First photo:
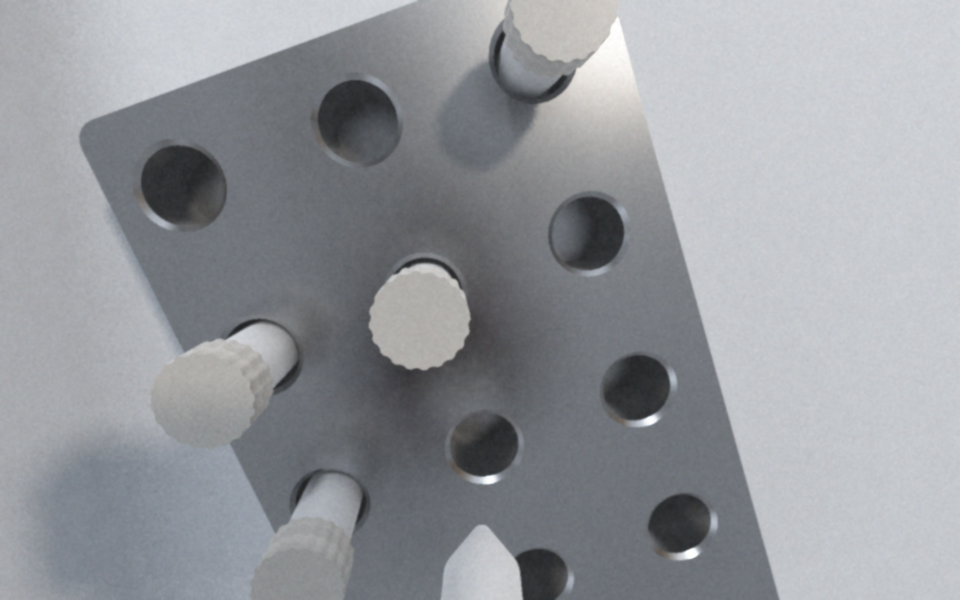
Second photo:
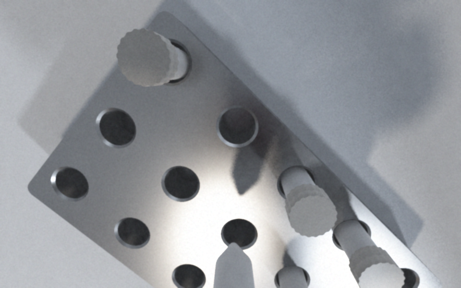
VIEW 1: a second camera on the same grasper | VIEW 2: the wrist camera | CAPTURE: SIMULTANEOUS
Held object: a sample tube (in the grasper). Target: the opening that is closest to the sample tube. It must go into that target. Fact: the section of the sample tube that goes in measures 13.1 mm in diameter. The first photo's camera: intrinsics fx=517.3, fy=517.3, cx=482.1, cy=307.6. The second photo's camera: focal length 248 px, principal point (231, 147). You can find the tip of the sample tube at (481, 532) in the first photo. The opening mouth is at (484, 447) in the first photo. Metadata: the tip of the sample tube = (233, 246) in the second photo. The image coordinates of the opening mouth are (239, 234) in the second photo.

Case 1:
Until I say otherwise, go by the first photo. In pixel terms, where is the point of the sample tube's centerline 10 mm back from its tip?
(481, 569)

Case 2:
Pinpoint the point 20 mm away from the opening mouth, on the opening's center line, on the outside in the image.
(493, 494)

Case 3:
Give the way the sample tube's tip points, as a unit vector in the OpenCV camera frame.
[0.00, -0.22, 0.98]

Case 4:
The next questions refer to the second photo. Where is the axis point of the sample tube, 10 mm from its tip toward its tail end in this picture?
(233, 263)

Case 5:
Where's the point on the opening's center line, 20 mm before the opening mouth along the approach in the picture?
(237, 265)

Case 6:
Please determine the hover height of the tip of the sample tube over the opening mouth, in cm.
1.9

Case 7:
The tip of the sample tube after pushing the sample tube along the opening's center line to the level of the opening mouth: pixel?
(235, 219)

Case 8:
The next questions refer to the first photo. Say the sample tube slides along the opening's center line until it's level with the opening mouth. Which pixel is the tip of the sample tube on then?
(475, 481)

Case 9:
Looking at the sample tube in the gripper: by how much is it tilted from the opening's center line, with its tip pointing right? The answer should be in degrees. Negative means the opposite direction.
4.5

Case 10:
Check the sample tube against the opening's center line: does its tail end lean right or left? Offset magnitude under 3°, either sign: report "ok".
Left

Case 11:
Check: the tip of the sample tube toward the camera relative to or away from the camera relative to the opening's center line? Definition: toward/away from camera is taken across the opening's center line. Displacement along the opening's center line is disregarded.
Away

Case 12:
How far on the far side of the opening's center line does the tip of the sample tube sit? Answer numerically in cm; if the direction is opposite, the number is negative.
0.8

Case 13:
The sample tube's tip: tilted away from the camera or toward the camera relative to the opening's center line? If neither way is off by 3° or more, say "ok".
ok
